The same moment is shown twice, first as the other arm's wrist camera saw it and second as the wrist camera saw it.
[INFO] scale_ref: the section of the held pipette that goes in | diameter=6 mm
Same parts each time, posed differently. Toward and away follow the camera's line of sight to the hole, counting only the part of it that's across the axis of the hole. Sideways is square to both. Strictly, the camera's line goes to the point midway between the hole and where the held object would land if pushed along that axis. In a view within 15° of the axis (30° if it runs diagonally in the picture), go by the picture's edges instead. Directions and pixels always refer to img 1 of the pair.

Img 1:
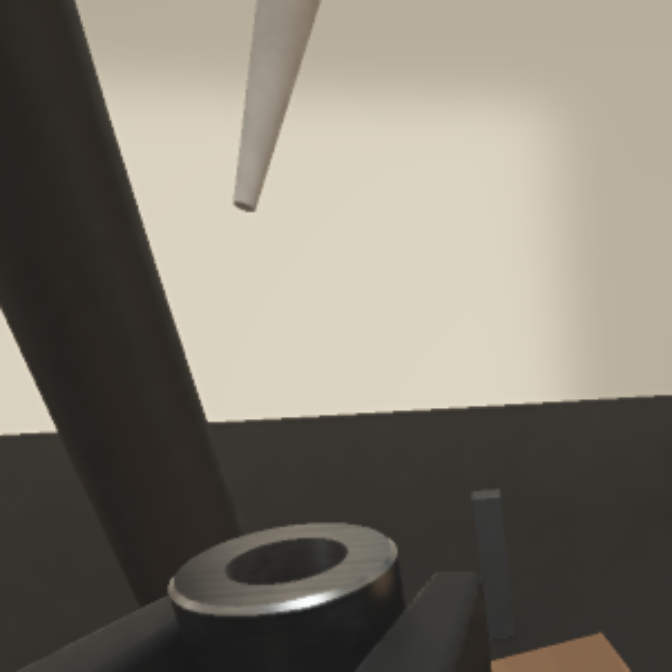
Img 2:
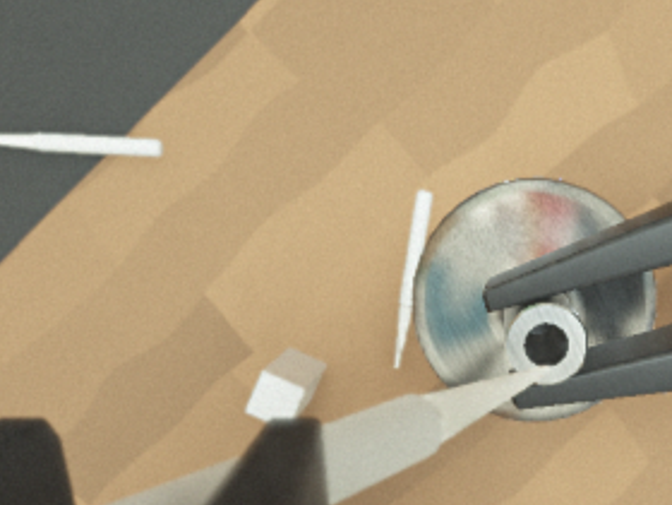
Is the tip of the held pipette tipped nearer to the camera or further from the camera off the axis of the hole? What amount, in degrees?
nearer, 21.7°
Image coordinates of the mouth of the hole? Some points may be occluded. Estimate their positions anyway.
(288, 559)
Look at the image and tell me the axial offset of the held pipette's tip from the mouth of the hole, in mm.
23.1 mm

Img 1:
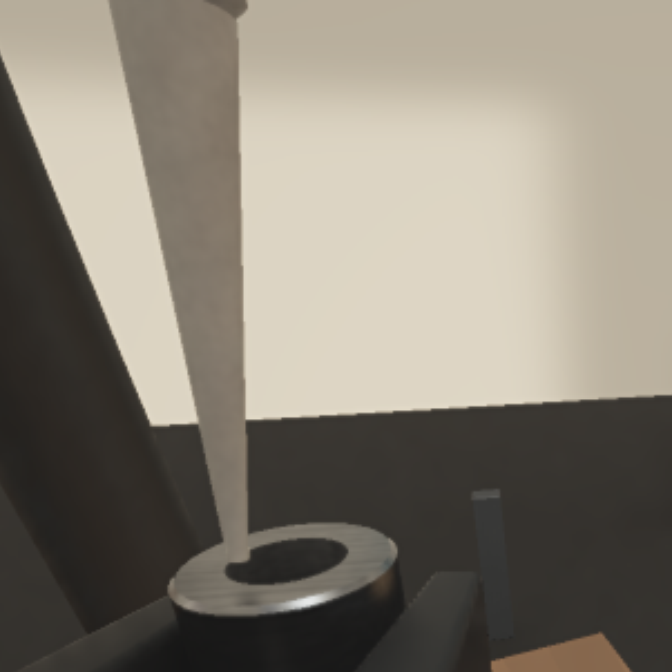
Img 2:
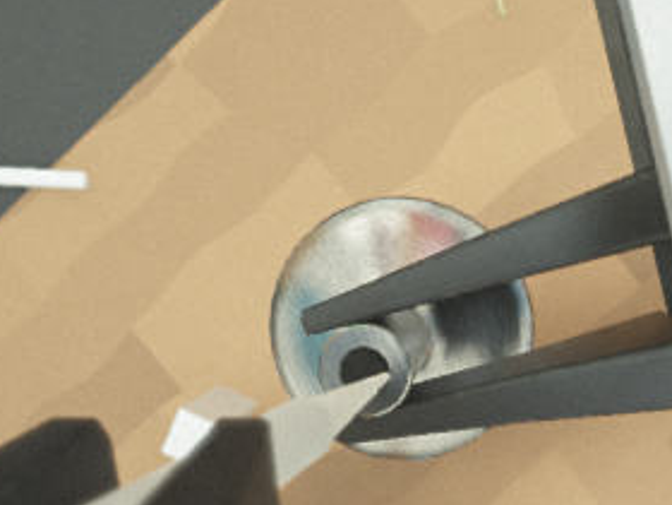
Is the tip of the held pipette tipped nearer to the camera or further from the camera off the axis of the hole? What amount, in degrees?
nearer, 5.5°
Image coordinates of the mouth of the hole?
(288, 559)
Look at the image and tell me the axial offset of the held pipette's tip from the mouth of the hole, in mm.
1.5 mm
